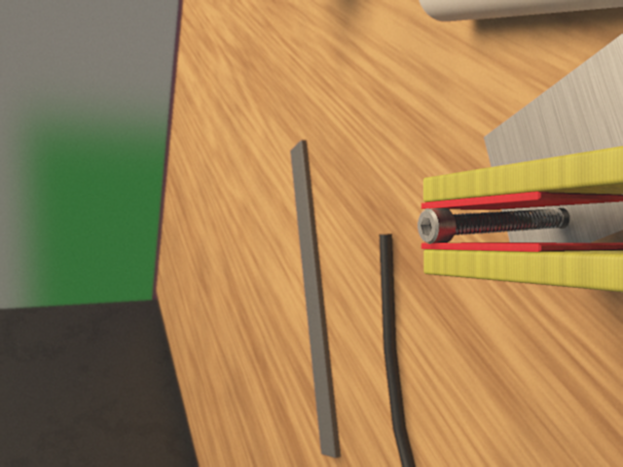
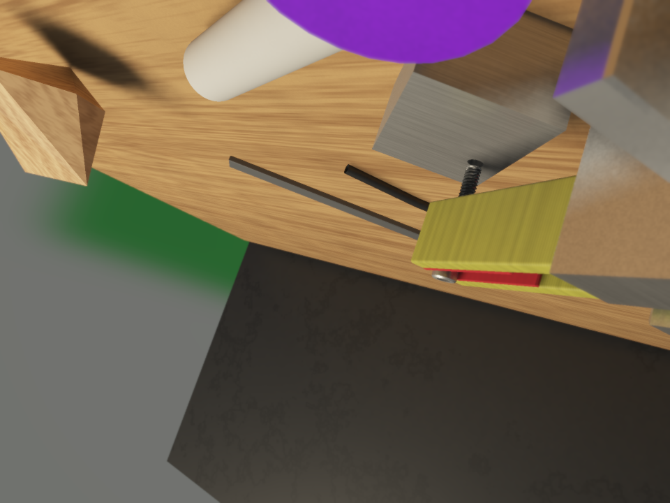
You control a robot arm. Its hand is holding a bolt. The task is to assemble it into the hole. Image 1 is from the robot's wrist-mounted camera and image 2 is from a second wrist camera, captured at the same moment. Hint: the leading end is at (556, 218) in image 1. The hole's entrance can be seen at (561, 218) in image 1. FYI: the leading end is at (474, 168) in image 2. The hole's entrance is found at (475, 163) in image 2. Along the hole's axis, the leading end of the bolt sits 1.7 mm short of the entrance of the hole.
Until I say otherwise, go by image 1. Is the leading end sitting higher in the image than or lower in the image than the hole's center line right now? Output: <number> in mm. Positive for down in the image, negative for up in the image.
0

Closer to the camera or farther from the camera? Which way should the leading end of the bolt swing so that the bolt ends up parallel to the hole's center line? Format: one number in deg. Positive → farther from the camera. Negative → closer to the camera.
0

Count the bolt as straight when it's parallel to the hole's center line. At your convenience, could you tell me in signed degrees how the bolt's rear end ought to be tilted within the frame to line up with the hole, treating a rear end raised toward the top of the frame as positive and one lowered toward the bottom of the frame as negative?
+2°
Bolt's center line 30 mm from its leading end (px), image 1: (453, 224)
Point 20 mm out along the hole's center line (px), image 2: (457, 221)
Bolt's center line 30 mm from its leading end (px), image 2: (449, 257)
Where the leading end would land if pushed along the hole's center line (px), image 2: (475, 163)
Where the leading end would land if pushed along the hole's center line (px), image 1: (561, 218)

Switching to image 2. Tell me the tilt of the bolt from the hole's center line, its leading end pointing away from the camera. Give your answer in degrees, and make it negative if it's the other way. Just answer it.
-1
